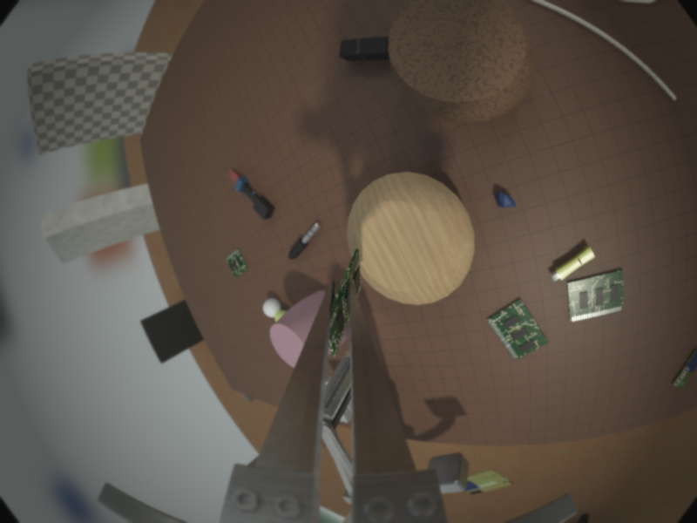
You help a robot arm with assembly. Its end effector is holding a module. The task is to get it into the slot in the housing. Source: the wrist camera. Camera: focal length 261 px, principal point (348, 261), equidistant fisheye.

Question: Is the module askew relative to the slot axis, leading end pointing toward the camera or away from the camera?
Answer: Away
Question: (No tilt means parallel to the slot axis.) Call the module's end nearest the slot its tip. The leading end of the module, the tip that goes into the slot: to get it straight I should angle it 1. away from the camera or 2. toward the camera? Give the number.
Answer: 2
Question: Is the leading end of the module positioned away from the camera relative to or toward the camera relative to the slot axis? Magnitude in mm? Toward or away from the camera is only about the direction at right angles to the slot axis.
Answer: 3.3 mm away
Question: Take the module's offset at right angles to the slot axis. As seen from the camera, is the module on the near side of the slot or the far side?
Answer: far
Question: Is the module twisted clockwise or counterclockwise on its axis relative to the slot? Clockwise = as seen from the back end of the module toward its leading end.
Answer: Counterclockwise
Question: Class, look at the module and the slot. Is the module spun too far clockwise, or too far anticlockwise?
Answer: anticlockwise
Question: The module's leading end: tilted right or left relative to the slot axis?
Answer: Right
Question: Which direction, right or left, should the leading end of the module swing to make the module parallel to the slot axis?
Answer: Left
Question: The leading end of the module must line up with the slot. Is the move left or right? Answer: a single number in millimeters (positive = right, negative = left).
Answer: -0.8
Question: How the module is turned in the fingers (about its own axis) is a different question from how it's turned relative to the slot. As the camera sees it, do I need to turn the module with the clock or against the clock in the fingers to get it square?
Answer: against
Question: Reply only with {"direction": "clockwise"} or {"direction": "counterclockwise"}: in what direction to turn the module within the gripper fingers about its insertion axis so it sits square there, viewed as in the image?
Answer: {"direction": "counterclockwise"}
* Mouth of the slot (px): (340, 380)
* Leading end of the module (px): (348, 319)
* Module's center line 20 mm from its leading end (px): (344, 299)
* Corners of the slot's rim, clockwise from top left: (350, 356), (355, 358), (327, 408), (321, 406)
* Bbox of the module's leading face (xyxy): [332, 287, 361, 355]
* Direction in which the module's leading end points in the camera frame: [0.08, 0.69, 0.72]
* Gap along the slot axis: 51.0 mm
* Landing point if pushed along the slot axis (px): (341, 376)
